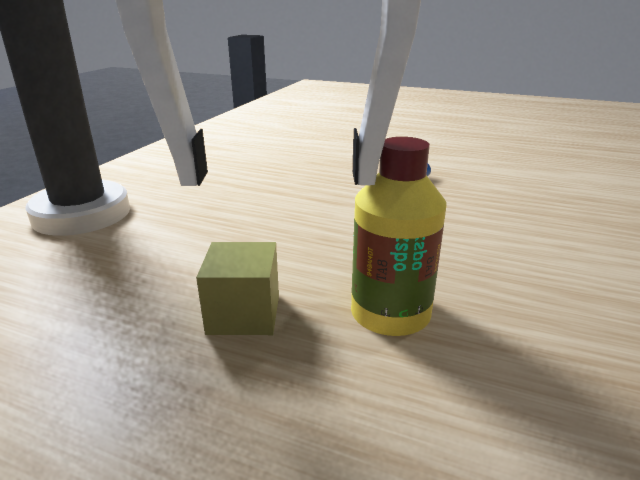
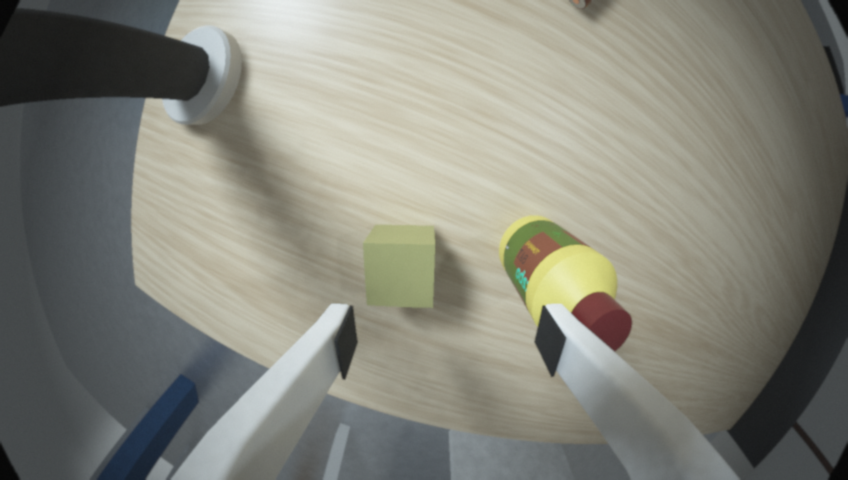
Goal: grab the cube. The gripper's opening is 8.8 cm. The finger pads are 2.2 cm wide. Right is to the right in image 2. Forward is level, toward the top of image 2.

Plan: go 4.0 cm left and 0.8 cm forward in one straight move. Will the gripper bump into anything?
No.
